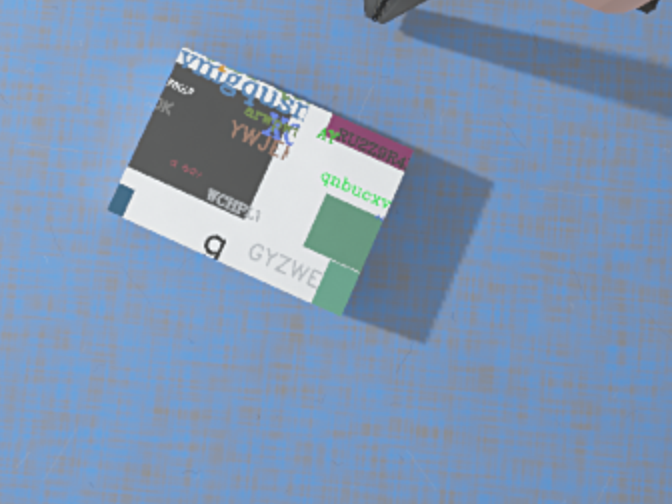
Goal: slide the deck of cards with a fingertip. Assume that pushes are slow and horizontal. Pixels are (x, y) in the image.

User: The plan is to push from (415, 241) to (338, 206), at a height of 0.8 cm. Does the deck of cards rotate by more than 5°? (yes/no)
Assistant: no
